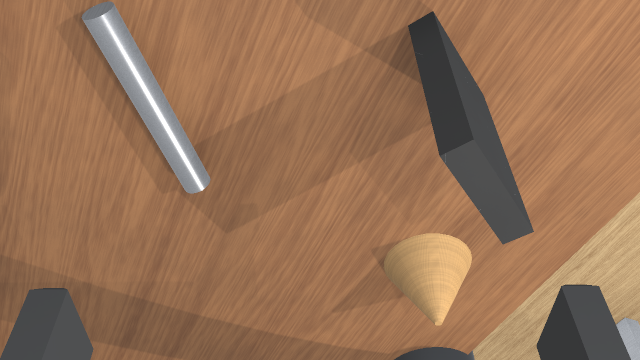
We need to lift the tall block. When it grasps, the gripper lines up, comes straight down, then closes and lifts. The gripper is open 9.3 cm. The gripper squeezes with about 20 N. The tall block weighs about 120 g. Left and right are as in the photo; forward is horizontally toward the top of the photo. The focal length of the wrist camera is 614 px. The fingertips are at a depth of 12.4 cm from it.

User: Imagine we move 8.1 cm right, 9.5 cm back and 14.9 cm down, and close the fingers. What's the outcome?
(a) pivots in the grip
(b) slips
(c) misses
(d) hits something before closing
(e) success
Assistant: e

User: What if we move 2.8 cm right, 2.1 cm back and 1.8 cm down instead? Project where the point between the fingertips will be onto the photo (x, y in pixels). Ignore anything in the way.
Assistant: (429, 303)

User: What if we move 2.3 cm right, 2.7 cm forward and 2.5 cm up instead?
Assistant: (476, 344)
